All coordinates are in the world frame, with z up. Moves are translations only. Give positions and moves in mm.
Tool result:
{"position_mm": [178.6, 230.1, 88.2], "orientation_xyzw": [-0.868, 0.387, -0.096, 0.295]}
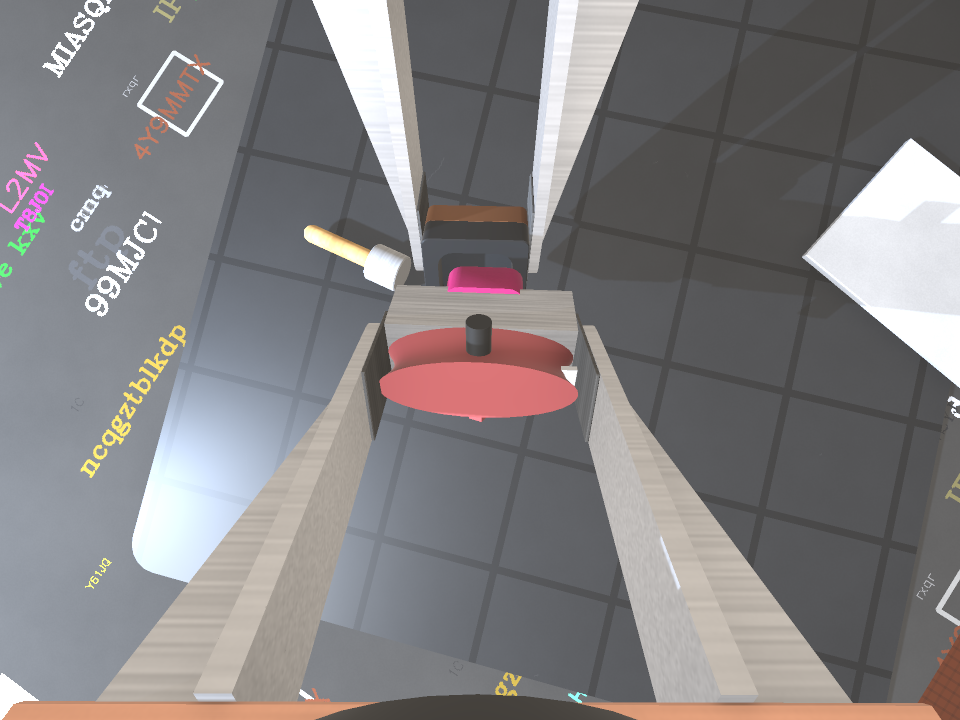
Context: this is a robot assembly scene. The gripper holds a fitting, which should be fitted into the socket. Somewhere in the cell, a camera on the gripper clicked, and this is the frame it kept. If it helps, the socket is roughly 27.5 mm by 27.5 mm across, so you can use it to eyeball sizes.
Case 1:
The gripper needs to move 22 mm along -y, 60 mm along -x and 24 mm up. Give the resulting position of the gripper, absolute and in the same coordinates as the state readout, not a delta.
[118.6, 208.1, 112.2]
